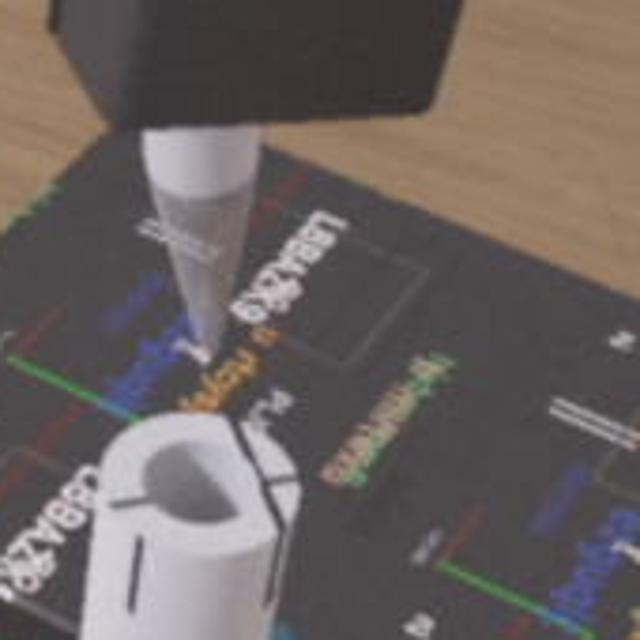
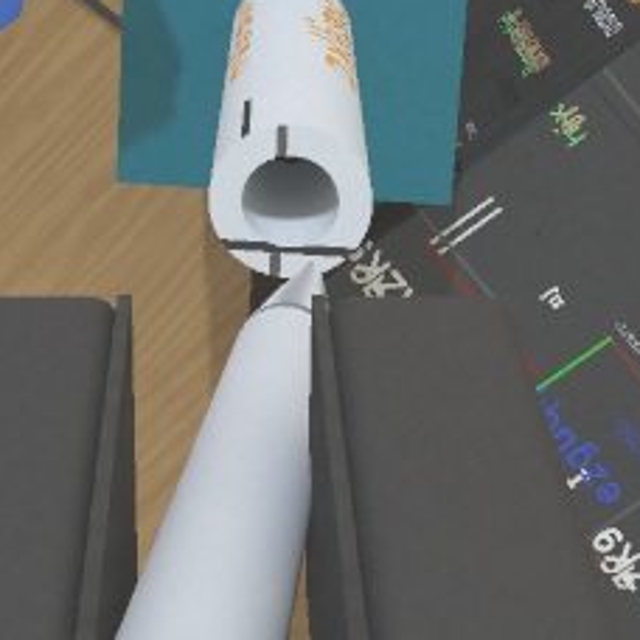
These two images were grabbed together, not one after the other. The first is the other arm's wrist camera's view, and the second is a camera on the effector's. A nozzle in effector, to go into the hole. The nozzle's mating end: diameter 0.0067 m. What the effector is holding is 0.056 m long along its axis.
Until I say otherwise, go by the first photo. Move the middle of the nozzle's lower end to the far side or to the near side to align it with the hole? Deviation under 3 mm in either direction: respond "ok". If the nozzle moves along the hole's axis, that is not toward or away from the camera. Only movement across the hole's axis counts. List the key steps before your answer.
The first photo: tip at [209, 346], hole at [199, 482]
The second photo: tip at [312, 269], hole at [290, 201]
Let g be the gap along the axis, d the offset away from the first photo's camera, and s the offset to the right in the first photo
s ≈ -0.8 mm
In the first photo it looks 9.2 mm out along the axis: 0.71 g + 0.7 d = 9.2
In the second photo it looks 1.8 mm across the axis (right is positive): 0.89 d - 0.45 s = 1.8
Solving: g = 11.4 mm, d = 1.6 mm
Answer: ok
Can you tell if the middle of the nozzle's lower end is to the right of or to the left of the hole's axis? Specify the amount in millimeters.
left, 0.8 mm
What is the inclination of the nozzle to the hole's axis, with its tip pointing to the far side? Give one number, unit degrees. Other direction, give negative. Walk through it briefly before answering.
If it were straight, the nozzle would be seen about 49° from end-on
It's seen about 39° from end-on
Its tail end leans 49 - 39 = 10° to the near side, so its tip points to the far side
Answer: 10
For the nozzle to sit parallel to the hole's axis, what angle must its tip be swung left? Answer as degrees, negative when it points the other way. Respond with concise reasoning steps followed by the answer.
Tip at [209, 346]
10 mm back along its center line: [205, 247]
If it were straight, that would be at [228, 230]
The difference has a component of 19.3 px left
At about 15.52 px/mm, that's 19.3 / 15.52 = 1.2 mm
Its tail end leans asin(1.2 / 10) = 7° that way, so its tip points right
Answer: 7
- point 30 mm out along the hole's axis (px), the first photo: [256, 136]
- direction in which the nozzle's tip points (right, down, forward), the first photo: [0.11, 0.52, 0.85]
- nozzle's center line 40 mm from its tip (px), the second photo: [234, 536]
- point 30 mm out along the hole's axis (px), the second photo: [288, 418]
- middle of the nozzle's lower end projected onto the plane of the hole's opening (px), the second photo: [310, 202]
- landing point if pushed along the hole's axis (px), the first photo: [190, 465]
